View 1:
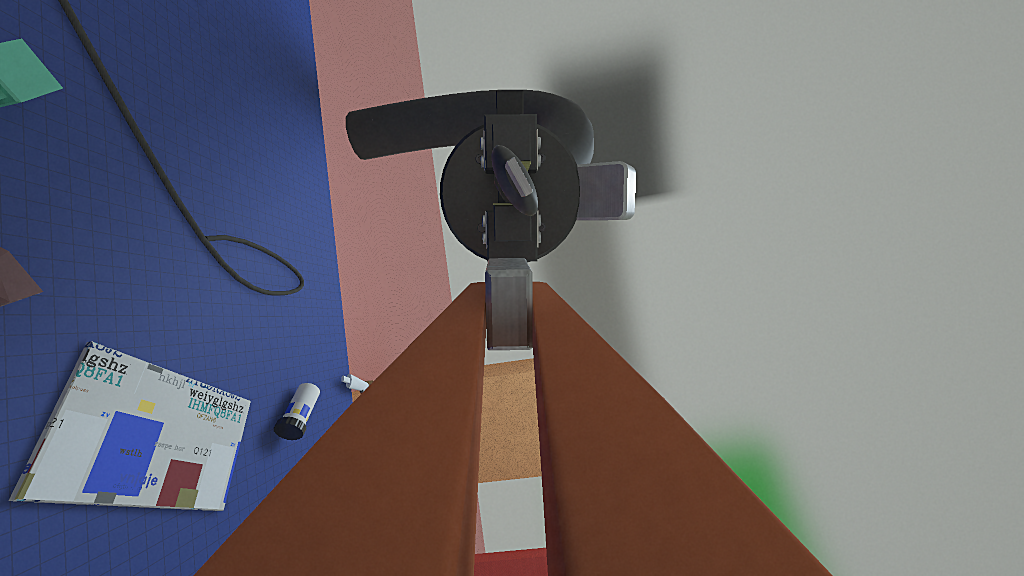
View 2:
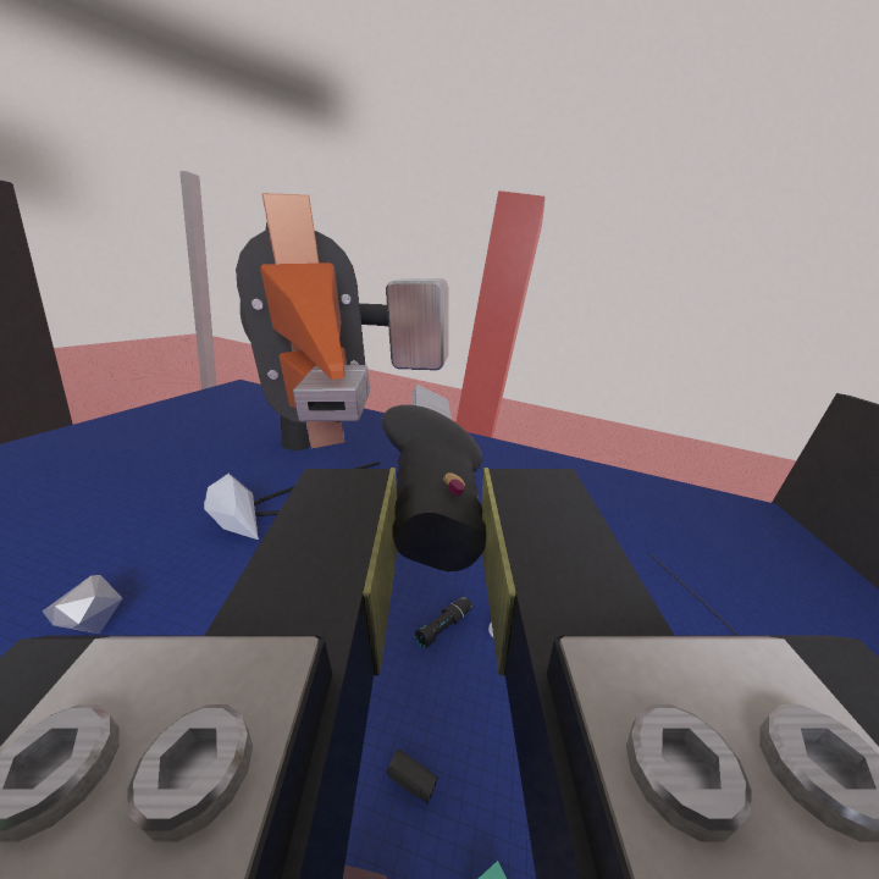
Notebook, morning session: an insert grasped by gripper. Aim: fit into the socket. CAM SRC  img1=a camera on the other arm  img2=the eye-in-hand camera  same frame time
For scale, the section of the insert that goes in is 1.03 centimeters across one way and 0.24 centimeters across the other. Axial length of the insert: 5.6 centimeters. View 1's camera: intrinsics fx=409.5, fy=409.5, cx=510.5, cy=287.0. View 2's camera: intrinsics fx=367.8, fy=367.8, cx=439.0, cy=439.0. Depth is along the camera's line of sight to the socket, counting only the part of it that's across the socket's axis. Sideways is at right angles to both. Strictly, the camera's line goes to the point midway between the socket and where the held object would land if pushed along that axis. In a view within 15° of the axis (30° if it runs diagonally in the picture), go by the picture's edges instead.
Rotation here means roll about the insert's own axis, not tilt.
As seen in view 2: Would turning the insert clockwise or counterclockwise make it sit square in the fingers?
Counterclockwise
